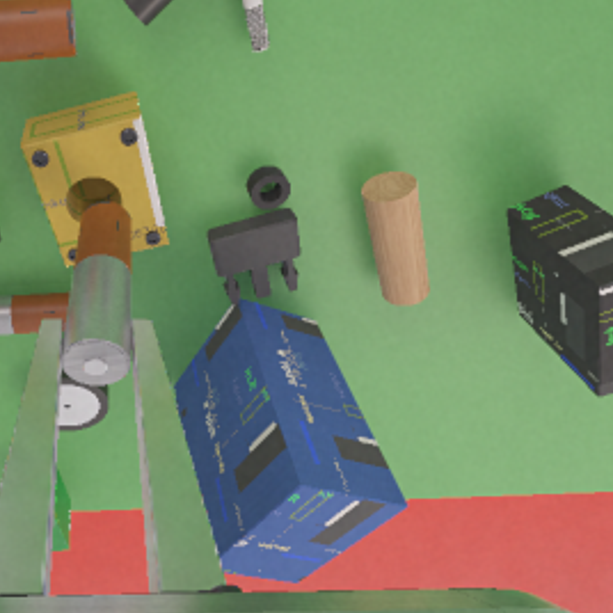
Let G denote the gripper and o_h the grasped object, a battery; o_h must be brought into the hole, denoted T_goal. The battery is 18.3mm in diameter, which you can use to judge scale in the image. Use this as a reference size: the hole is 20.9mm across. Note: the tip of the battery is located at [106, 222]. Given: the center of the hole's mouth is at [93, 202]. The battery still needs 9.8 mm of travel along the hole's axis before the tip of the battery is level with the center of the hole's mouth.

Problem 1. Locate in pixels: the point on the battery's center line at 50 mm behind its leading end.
[98, 323]

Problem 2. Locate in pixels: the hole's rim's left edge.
[65, 203]

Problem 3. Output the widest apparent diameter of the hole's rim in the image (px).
57 px

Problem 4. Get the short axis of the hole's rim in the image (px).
49 px

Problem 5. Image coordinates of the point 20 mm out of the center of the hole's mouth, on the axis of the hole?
[94, 232]

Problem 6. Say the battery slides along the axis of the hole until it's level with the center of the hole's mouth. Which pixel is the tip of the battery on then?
[105, 208]

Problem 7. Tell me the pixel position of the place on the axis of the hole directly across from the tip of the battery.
[93, 216]

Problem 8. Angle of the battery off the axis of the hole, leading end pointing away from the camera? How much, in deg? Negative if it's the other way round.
-1

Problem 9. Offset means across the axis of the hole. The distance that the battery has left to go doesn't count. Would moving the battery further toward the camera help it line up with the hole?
Yes

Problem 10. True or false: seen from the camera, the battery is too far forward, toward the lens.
False

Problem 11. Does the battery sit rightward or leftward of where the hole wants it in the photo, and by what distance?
Rightward, 4.2 mm

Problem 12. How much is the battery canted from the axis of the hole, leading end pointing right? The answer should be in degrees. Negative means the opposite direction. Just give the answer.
4
